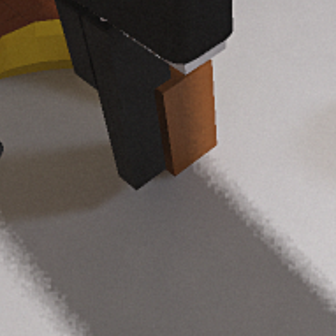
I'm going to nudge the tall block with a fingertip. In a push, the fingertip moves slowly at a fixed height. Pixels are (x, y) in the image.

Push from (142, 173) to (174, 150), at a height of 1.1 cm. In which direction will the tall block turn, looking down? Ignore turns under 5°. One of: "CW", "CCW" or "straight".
straight
